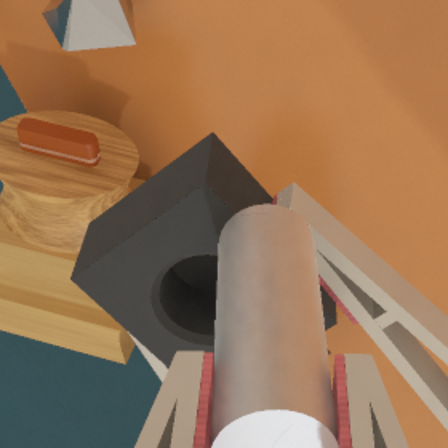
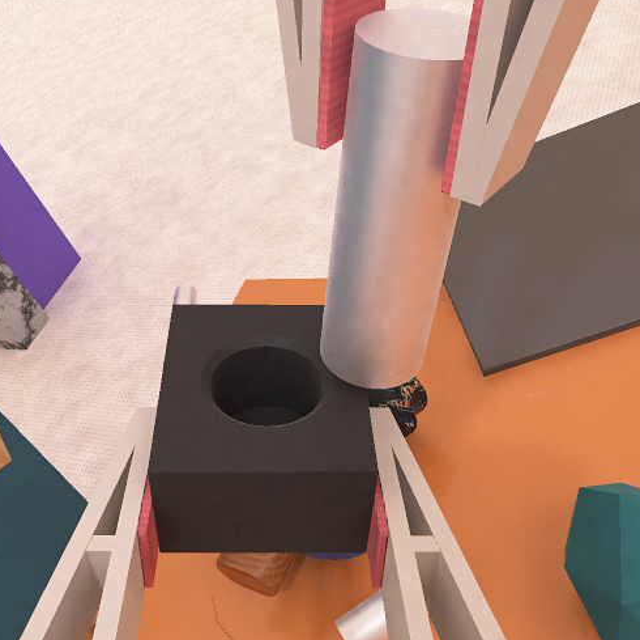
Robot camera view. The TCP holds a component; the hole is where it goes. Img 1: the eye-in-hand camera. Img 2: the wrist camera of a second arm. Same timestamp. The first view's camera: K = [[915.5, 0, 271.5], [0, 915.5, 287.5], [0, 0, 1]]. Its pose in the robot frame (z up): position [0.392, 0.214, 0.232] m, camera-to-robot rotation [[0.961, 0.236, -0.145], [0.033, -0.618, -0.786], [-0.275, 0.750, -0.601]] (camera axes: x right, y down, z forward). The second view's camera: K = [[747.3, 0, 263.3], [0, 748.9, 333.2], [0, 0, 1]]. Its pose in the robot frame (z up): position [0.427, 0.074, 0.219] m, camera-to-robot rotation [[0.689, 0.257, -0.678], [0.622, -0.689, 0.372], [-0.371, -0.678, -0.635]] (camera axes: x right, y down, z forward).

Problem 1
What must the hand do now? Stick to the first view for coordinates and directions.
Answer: Tilt the component's back end 2.1° left, pivoting on its leading end. Move the component 8 mm left and 12 mm to the far side. Then guide it straight in.
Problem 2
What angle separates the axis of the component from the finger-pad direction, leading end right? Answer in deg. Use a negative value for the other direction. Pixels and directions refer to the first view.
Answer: -2.2
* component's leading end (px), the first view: (266, 245)
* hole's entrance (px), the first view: (208, 300)
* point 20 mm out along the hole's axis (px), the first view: (197, 390)
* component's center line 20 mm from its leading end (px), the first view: (270, 333)
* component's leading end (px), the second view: (371, 351)
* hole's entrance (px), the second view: (266, 377)
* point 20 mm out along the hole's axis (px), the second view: (267, 247)
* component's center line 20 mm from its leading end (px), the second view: (393, 221)
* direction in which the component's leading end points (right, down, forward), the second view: [-0.03, 0.75, 0.66]
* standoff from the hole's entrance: 2 mm
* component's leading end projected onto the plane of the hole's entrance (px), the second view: (369, 361)
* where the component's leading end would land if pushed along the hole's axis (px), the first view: (266, 239)
